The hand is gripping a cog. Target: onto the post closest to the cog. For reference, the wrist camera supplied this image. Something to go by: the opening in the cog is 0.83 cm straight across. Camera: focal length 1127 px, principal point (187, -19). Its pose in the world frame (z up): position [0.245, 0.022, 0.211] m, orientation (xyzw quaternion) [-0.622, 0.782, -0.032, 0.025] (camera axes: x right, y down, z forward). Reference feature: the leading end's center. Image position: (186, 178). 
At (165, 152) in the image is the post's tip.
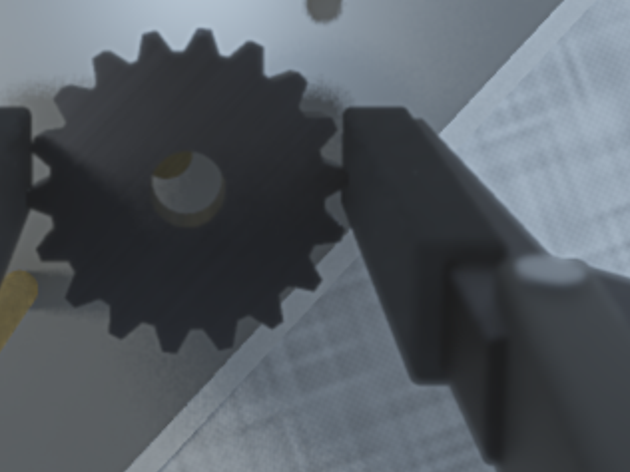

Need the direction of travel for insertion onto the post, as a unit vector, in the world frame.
[0.00, 0.00, -1.00]

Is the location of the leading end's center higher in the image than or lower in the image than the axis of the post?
Lower

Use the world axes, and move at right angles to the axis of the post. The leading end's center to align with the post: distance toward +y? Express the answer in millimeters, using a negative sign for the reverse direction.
+2
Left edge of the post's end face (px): (139, 152)
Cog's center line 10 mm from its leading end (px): (187, 189)
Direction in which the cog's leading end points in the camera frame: [0.00, 0.06, 1.00]
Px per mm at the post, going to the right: 8.1
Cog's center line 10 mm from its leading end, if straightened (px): (186, 186)
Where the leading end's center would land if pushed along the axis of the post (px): (186, 174)
